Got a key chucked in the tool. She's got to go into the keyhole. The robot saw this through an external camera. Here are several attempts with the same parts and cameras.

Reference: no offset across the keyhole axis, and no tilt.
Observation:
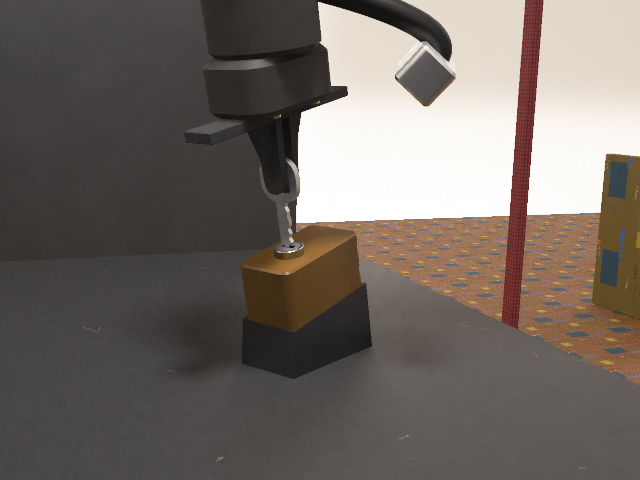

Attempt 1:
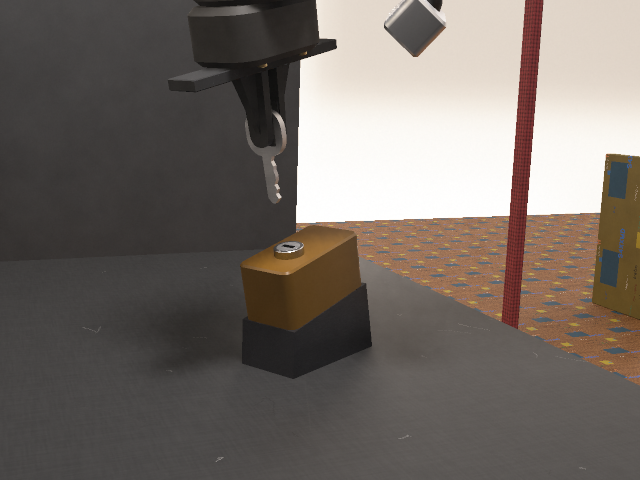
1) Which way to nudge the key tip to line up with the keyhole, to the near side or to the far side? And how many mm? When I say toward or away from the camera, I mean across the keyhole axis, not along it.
Near side, 0.6 mm

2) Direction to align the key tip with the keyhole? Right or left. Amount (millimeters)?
Right, 4.0 mm

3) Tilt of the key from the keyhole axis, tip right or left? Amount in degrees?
Right, 0.9°
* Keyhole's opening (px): [288, 246]

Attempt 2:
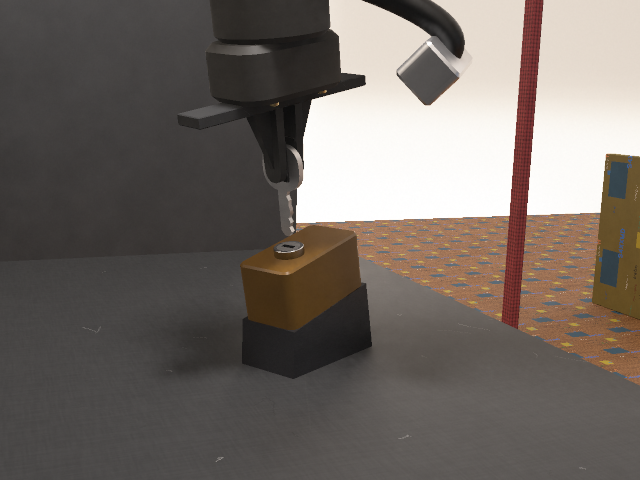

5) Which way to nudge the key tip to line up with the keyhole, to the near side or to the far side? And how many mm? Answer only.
Far side, 4.7 mm

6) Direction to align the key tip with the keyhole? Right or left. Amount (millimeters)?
Left, 1.0 mm

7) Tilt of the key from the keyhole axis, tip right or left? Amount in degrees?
Left, 1.8°
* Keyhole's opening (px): [288, 246]

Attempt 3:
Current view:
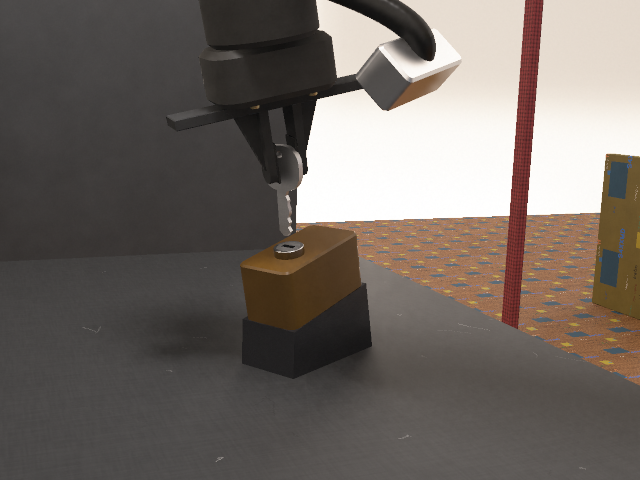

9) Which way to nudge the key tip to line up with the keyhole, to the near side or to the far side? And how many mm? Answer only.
Near side, 3.1 mm

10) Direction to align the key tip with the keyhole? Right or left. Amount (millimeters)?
Right, 0.1 mm

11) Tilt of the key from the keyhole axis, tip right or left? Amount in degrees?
Left, 3.1°
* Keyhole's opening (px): [288, 246]

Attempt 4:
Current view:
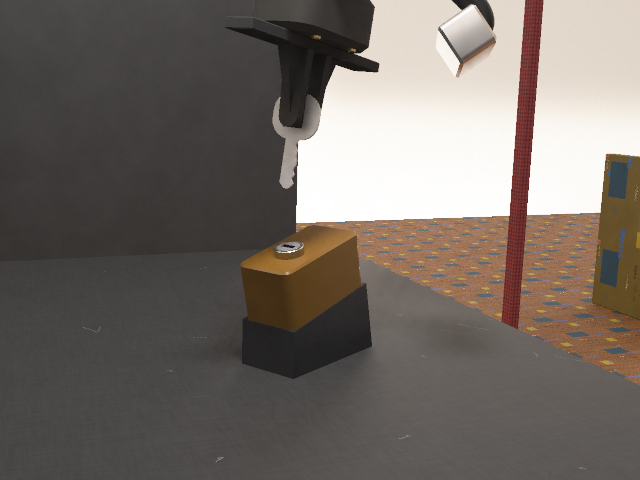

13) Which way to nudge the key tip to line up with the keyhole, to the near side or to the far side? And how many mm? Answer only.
Far side, 3.1 mm

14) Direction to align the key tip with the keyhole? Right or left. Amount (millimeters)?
Left, 2.9 mm

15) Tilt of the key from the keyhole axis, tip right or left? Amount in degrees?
Left, 15.6°
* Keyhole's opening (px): [288, 246]

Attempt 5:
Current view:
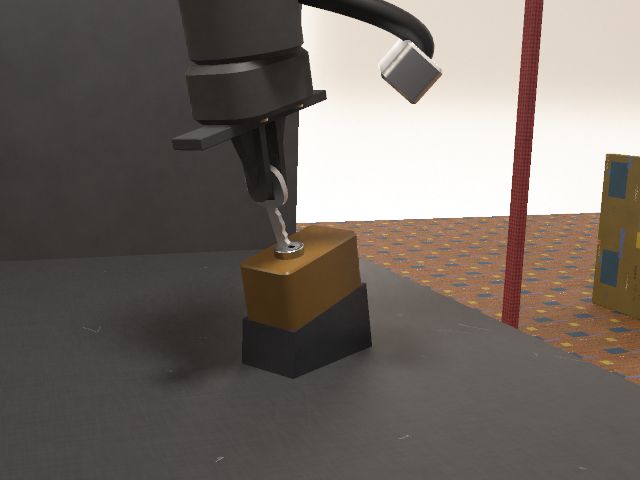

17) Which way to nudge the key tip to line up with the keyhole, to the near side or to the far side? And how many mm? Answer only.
Far side, 2.1 mm

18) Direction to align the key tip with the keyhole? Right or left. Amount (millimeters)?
Right, 1.6 mm

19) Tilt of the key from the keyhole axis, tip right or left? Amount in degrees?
Right, 9.3°
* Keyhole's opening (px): [288, 246]

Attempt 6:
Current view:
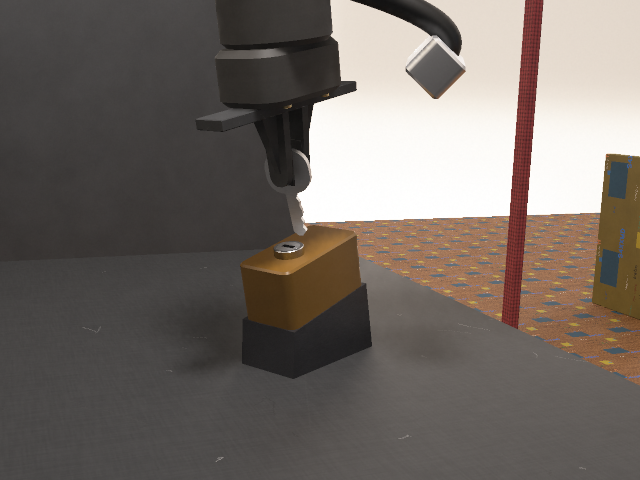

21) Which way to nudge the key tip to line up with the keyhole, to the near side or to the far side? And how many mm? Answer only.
Near side, 7.7 mm

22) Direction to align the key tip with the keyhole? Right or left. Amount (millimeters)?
Left, 8.9 mm

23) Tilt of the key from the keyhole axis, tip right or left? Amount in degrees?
Right, 5.0°
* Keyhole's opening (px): [288, 246]

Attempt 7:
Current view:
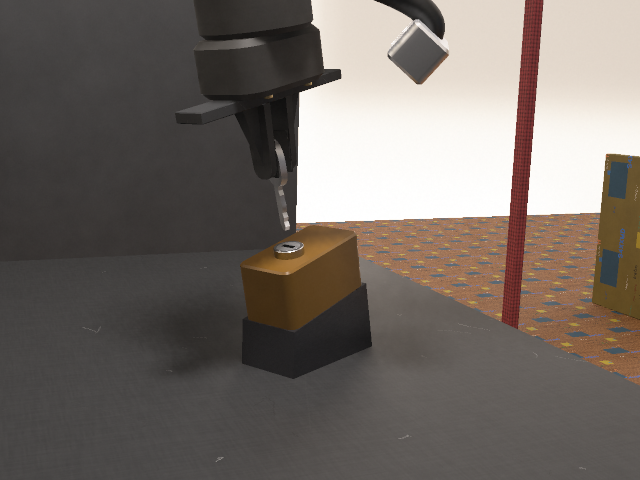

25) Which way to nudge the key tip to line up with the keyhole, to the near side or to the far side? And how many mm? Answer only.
0.0 mm

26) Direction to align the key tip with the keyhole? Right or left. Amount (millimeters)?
0.0 mm

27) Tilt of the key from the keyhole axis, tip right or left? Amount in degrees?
Right, 2.7°
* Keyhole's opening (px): [288, 246]
